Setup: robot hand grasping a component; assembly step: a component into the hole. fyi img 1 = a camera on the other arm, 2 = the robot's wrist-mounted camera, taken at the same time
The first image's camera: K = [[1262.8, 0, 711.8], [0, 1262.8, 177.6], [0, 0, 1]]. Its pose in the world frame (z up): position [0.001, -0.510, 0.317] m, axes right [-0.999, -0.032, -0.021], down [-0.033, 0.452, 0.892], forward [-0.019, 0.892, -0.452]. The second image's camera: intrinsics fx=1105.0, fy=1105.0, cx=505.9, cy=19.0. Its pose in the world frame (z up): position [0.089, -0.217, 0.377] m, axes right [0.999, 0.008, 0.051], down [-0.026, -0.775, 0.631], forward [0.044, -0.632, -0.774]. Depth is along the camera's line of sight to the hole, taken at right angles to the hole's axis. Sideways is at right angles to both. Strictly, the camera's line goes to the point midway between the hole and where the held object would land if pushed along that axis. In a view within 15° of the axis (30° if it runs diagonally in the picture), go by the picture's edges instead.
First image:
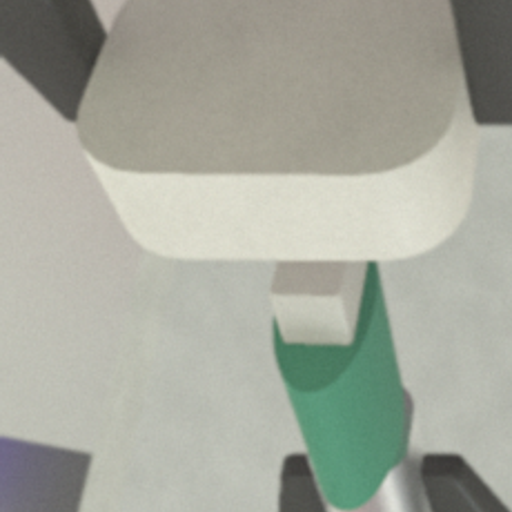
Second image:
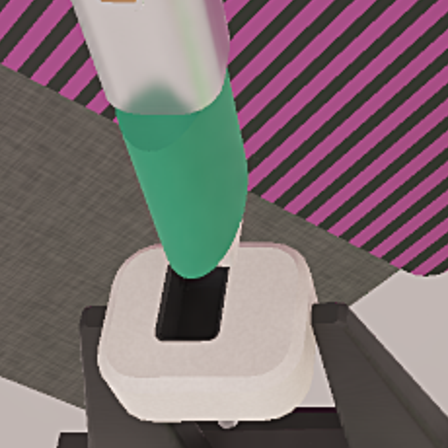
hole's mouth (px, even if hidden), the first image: [339, 149]
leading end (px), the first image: [313, 252]
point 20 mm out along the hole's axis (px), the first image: [370, 251]
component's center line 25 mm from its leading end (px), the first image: [340, 354]
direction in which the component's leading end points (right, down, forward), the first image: [0.09, -0.62, -0.78]
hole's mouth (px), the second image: [192, 298]
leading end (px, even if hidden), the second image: [214, 231]
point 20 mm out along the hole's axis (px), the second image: [168, 246]
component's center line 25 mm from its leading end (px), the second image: [192, 150]
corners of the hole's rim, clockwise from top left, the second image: [172, 262], [226, 262], [214, 336], [157, 337]
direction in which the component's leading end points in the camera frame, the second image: [-0.07, 0.63, 0.77]
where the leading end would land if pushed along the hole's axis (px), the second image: [237, 290]
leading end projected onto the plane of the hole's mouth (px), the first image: [271, 137]

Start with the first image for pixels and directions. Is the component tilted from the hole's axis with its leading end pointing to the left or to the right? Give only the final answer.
right

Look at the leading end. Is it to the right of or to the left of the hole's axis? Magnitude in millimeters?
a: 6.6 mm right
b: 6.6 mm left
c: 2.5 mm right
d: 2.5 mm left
b

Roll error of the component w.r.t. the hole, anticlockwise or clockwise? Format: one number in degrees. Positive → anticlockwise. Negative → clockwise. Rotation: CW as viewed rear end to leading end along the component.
0

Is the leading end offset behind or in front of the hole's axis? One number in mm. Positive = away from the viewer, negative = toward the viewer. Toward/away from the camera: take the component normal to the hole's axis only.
4.6

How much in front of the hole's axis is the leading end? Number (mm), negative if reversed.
-4.6

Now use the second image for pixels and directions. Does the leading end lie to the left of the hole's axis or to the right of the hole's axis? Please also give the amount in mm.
7.6 mm right
